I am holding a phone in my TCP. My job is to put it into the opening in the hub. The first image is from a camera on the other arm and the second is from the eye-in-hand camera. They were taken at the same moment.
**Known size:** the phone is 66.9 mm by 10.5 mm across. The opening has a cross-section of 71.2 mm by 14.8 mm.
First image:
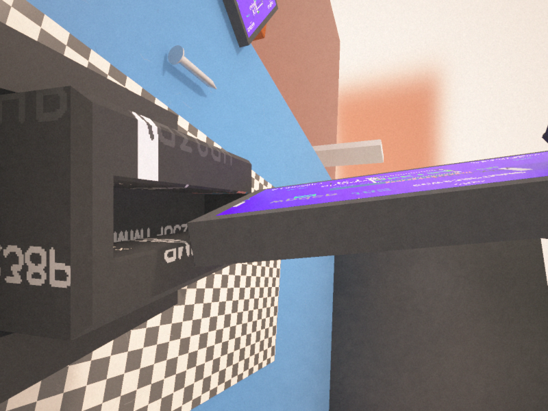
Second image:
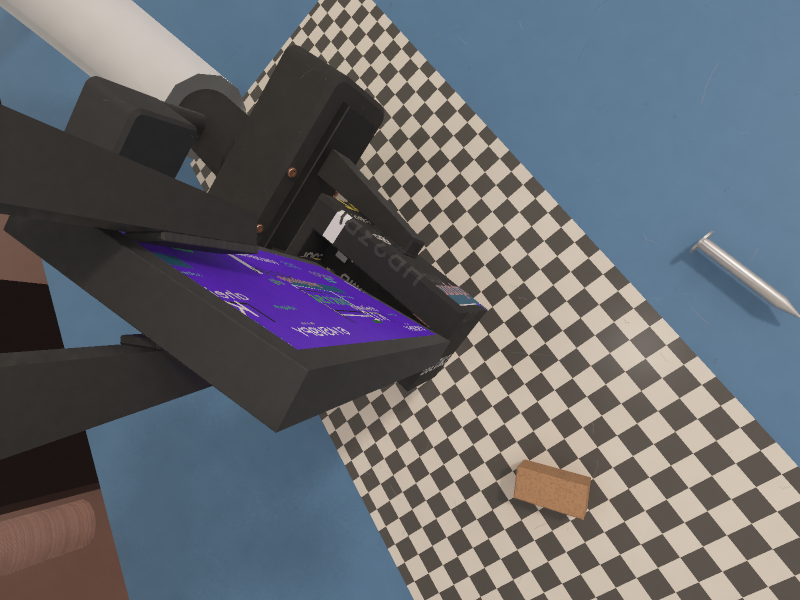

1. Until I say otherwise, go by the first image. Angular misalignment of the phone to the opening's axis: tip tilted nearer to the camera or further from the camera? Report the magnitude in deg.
Nearer, 2.8 degrees

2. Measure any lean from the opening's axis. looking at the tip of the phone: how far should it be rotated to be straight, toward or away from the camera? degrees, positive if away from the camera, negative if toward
+2.8°

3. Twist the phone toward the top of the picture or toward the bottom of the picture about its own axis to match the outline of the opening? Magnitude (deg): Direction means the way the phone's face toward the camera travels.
Up, 9.6 degrees

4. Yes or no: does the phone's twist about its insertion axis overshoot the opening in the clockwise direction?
No

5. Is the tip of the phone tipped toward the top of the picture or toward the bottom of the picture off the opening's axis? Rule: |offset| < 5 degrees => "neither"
Down

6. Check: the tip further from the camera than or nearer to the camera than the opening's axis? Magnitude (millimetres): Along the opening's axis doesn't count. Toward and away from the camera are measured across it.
Further, 12 mm

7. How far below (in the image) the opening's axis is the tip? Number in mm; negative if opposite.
+1

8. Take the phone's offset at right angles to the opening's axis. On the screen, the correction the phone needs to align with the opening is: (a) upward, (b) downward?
(a) upward

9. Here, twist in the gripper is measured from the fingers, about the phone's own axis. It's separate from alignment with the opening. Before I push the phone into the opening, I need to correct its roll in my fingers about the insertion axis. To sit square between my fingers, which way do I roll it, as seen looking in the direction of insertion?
Counterclockwise
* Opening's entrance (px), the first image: (206, 213)
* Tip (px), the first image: (235, 216)
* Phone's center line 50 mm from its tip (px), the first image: (392, 197)
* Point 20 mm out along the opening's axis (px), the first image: (271, 214)
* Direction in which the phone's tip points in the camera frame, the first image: [-0.97, 0.12, 0.21]
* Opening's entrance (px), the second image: (359, 290)
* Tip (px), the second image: (373, 311)
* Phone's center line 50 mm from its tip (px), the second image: (317, 306)
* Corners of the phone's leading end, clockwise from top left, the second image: (316, 262), (450, 341), (437, 364), (304, 284)
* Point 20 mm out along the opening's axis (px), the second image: (334, 290)
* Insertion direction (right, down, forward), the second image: [0.39, -0.01, 0.92]
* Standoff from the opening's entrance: 4 mm
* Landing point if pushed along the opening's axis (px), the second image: (378, 310)
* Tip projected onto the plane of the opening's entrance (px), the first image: (224, 216)
